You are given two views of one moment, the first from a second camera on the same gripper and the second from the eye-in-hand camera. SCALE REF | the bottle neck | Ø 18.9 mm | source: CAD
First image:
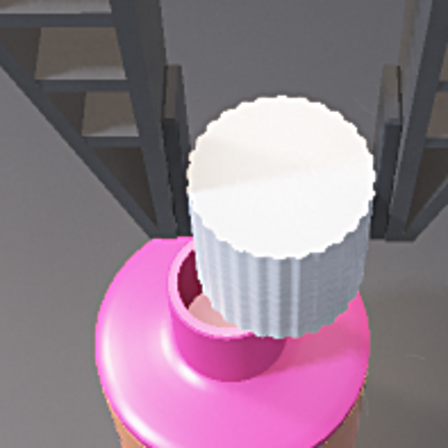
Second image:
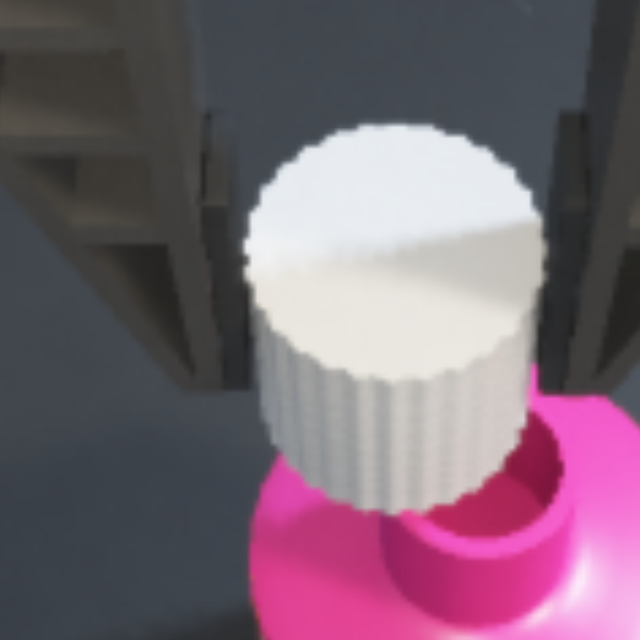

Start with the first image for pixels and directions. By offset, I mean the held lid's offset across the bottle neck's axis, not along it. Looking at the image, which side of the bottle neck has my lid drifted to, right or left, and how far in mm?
Right, 8.0 mm
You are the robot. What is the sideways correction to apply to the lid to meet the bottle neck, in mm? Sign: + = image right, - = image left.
-8.0 mm
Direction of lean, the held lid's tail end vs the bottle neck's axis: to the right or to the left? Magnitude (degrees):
0°
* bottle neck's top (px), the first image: (227, 281)
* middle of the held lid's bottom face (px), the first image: (280, 261)
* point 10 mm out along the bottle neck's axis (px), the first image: (224, 252)
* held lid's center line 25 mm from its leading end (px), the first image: (280, 174)
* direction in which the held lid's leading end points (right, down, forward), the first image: [0.07, 0.51, 0.86]
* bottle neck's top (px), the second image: (480, 463)
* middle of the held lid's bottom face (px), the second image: (394, 391)
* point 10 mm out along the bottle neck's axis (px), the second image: (484, 415)
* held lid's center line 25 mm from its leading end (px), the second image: (394, 247)
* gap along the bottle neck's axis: 10.8 mm
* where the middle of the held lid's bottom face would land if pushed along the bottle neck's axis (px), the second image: (393, 444)
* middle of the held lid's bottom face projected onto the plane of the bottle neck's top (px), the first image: (280, 293)
